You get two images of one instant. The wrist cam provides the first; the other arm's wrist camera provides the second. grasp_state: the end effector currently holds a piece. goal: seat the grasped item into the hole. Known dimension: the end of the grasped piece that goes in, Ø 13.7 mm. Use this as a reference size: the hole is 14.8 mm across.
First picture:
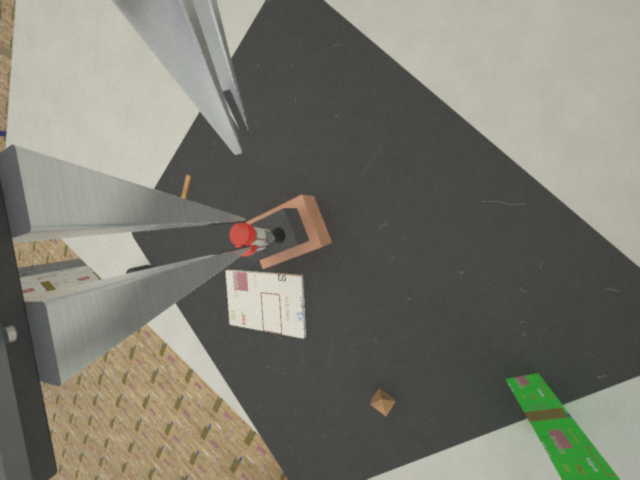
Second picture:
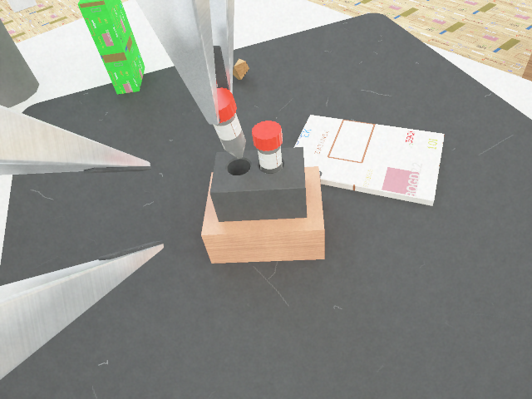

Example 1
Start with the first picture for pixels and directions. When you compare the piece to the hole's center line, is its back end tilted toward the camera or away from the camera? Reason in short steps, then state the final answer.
Leading end at [273, 238]
30 mm back along its center line: [253, 235]
If it were straight, that would be at [252, 242]
The difference has a component of 2.0 px toward the camera
At about 1.03 px/mm, that's 2.0 / 1.03 = 1.9 mm
Its back end leans asin(1.9 / 30) = 4° that way, so its leading end points away from the camera
=> toward
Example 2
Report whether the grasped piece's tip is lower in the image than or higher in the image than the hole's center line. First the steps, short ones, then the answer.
Leading end at [273, 238], hole at [278, 235]
Gap along the axis ≈ 6.7 mm
Pushed straight in, it lands at [276, 237]
Its miss has a component of 1.7 px down in the image
Scale that way ≈ 1.07 px/mm
Offset = 1.7 / 1.07 = 1.6 mm
=> lower
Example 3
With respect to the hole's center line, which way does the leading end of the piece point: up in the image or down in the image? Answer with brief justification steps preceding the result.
Leading end at [273, 238]
30 mm back along its center line: [253, 235]
If it were straight, that would be at [252, 242]
The difference has a component of 6.6 px up in the image
At about 1.26 px/mm, that's 6.6 / 1.26 = 5.2 mm
Its back end leans asin(5.2 / 30) = 10° that way, so its leading end points down in the image
=> down
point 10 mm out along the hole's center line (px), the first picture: [272, 236]
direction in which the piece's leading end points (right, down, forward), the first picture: [0.36, 0.10, 0.93]
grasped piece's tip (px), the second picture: [239, 156]
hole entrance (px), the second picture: [238, 166]
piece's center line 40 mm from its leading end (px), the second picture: [220, 109]
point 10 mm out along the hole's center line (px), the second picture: [235, 154]
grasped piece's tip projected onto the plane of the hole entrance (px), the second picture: [241, 164]
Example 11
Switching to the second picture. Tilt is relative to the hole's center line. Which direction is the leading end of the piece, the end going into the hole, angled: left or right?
right
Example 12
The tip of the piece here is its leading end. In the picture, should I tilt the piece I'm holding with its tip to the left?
Yes
